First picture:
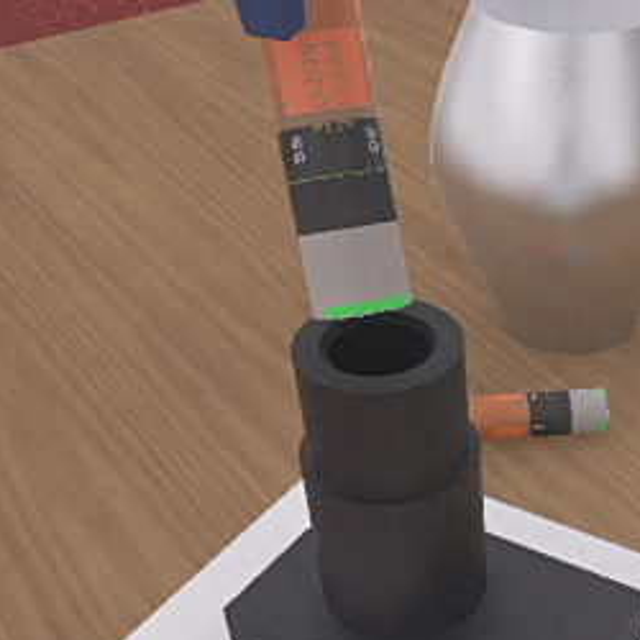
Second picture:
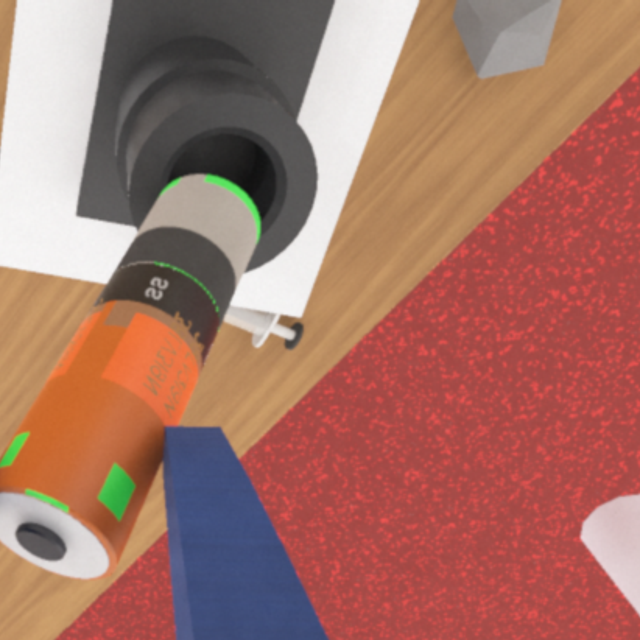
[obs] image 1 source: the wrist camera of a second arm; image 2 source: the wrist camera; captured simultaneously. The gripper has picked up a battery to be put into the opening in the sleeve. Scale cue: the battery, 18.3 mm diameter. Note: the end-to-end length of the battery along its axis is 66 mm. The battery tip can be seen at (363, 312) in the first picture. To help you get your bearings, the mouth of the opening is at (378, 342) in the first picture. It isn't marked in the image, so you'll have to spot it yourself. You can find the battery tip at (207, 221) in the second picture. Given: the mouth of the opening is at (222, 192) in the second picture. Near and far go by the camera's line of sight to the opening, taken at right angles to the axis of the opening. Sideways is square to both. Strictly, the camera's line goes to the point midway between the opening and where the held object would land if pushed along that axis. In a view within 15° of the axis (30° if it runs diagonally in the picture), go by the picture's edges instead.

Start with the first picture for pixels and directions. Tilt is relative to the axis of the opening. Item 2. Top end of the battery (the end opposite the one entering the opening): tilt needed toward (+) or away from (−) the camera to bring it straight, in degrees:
27.4°
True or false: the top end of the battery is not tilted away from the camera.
False
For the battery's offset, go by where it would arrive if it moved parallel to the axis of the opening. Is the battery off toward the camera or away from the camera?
away from the camera
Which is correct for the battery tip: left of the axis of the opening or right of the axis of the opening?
left
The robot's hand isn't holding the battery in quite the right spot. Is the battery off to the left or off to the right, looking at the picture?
It's off to the left.
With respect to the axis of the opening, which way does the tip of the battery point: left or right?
right
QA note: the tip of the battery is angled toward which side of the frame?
Right
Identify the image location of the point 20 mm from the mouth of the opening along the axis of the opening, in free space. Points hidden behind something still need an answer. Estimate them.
(366, 244)
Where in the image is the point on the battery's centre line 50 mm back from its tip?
(307, 19)
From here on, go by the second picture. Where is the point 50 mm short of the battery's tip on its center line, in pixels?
(93, 441)
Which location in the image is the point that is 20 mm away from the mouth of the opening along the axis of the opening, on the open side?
(239, 232)
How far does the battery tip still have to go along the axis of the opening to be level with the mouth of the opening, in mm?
4 mm
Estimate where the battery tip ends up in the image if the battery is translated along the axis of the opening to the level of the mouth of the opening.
(204, 213)
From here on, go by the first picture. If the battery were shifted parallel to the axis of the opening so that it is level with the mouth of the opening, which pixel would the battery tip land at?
(366, 331)
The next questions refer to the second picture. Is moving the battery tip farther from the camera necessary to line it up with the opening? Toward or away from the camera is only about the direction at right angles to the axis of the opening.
no
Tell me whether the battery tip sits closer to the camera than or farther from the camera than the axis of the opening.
farther
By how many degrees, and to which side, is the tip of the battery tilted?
27.0° to the right
